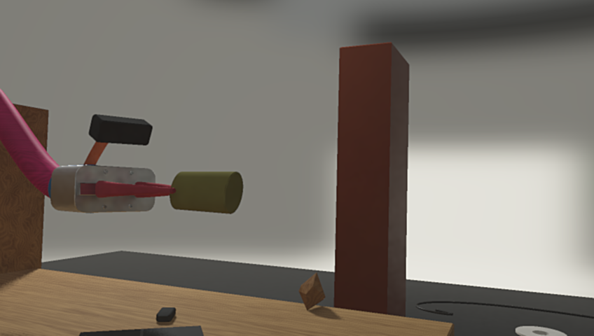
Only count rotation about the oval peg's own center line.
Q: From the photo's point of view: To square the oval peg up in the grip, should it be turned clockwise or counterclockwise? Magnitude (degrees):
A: Counterclockwise, 13°
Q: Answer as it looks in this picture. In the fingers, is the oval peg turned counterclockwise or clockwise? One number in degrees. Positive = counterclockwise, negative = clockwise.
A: -13
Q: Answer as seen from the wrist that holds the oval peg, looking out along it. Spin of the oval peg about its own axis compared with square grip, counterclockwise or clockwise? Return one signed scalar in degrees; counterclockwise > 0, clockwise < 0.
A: 13
